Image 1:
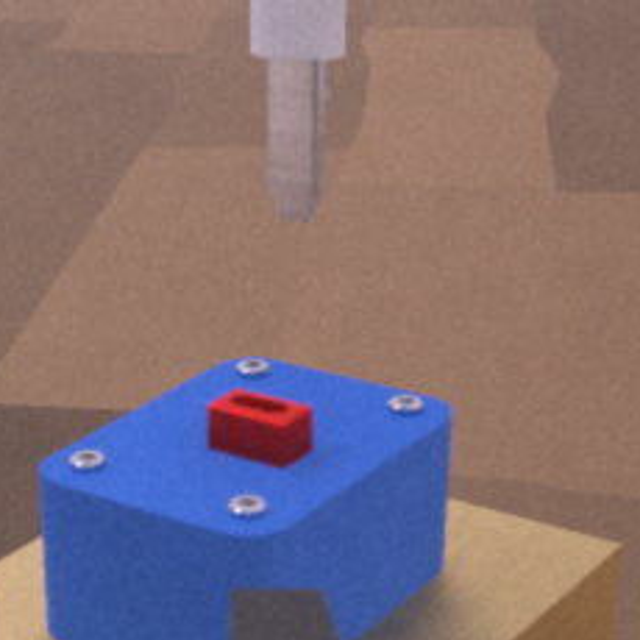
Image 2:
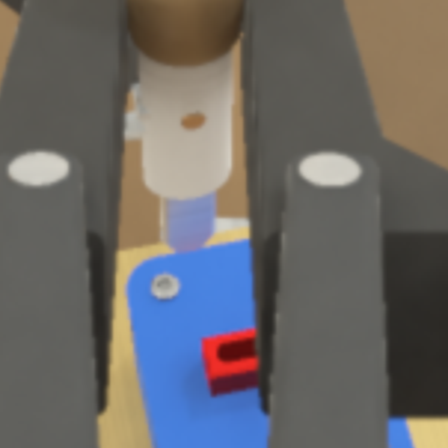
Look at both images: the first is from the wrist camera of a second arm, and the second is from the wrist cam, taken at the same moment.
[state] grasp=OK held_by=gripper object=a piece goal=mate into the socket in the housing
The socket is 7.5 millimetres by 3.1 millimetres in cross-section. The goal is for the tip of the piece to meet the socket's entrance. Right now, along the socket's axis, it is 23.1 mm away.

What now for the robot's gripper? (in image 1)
Swing the piece's back end 2 deg to the near side, pivoting on its tip. Shift the piece 4 mm left and 6 mm to the far side. Then slide it straight in.
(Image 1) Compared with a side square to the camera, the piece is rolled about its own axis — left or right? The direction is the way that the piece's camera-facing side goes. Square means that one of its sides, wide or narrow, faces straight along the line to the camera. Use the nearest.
Left
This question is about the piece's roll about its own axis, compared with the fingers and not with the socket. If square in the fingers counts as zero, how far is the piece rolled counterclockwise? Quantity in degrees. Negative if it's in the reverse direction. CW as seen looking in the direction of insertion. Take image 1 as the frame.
12
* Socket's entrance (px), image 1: (259, 404)
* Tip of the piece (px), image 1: (295, 219)
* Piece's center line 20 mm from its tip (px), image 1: (297, 22)
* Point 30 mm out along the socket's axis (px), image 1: (261, 140)
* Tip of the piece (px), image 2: (188, 247)
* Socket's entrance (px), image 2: (243, 349)
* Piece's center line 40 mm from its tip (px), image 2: (185, 52)
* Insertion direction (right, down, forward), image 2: [0.05, 0.65, 0.76]
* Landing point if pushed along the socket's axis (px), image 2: (195, 340)
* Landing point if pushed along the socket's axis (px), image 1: (292, 423)
